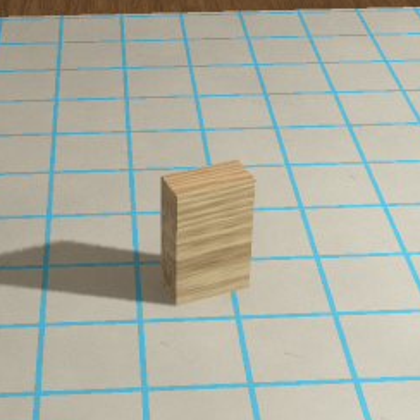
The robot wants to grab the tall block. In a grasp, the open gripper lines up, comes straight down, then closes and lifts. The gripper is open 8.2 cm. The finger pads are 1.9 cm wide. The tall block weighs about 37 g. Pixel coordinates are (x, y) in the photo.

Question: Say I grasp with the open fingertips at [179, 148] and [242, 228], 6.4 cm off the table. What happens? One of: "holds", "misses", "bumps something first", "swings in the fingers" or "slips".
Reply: holds
